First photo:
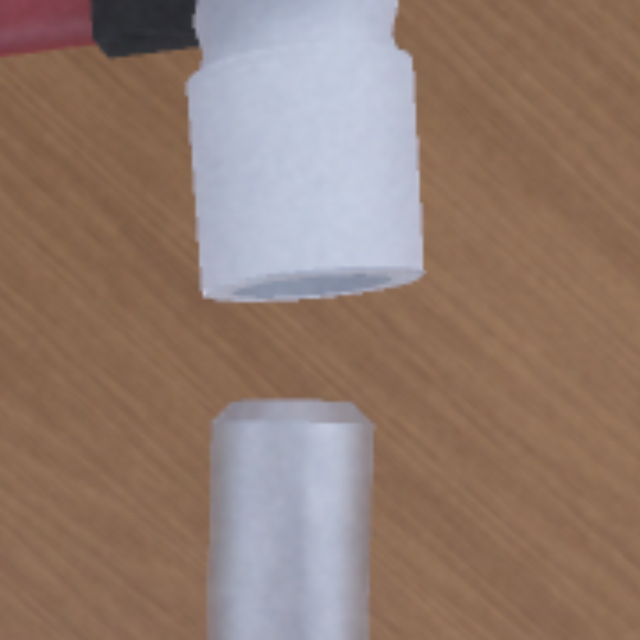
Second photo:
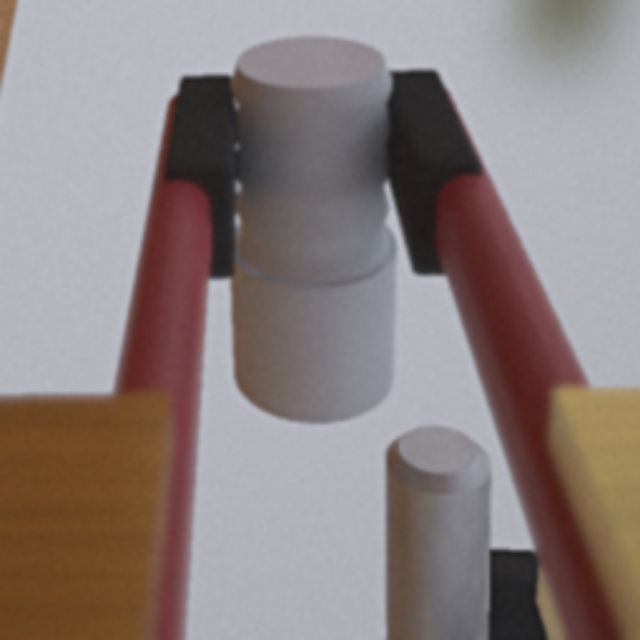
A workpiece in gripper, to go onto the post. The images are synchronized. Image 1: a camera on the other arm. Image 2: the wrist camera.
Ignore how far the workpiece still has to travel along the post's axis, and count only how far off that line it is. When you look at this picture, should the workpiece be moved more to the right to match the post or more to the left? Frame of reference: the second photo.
right
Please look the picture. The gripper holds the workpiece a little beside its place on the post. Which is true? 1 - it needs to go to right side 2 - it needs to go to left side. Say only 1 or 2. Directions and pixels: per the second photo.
1
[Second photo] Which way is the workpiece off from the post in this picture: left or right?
left
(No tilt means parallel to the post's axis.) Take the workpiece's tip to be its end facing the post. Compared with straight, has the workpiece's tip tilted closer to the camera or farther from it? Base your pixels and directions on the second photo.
Farther from the camera.
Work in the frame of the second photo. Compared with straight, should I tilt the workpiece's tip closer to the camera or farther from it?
Closer to the camera.
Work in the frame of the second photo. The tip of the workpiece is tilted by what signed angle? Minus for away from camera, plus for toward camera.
-5°
